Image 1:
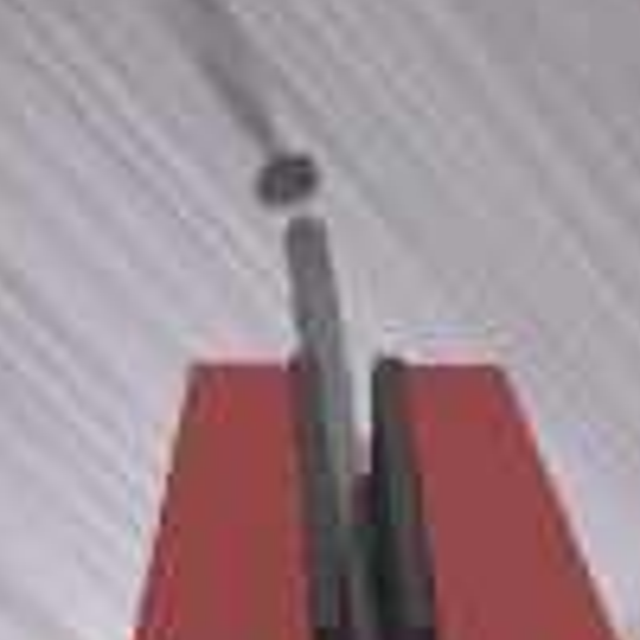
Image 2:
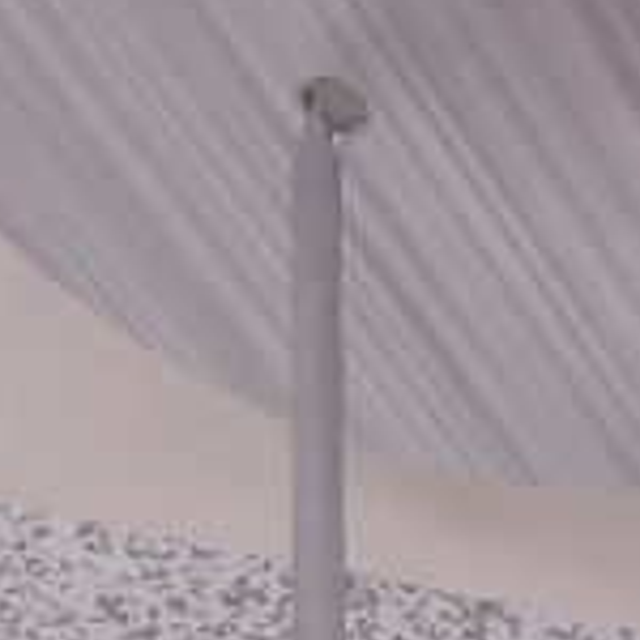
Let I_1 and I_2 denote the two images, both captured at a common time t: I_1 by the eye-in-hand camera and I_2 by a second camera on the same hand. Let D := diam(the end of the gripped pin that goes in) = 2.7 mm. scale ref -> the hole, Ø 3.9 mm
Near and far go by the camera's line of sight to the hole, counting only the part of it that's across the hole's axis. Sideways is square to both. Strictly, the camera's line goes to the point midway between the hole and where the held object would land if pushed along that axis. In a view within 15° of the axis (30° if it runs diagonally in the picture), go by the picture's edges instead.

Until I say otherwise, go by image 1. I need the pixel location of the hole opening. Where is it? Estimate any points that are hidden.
x=288, y=183

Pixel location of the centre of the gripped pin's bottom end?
x=303, y=214

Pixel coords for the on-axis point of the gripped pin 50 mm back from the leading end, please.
x=354, y=582

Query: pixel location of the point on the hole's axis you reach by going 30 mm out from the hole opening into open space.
x=463, y=484

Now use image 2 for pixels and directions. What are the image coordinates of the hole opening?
x=332, y=111

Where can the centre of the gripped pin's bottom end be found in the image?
x=316, y=104

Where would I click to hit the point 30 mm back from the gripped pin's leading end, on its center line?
x=318, y=564

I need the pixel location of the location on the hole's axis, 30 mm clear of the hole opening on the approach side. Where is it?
x=166, y=457

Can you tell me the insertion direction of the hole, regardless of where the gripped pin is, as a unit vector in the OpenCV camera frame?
[0.29, -0.73, 0.62]

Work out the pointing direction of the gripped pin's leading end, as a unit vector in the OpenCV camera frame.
[0.00, -0.90, 0.43]

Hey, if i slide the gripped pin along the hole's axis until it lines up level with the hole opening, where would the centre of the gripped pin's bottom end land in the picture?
x=323, y=89

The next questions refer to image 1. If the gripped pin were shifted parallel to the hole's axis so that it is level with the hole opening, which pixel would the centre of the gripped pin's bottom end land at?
x=295, y=201

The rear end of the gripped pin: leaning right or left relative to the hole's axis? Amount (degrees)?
left, 8°

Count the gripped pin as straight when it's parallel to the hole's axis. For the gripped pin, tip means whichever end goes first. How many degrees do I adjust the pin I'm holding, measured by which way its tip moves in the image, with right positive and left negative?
-8°

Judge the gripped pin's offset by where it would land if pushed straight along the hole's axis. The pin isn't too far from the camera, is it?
Yes, it is.

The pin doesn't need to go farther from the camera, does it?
No, it doesn't.

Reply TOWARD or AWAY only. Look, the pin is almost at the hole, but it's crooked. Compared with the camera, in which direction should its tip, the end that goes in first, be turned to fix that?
TOWARD

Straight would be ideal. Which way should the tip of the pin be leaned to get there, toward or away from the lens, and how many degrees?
Toward the lens, 21°

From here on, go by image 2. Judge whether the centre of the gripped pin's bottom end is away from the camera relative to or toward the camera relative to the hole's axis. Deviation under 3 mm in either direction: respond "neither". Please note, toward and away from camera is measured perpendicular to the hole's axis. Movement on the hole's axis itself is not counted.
neither
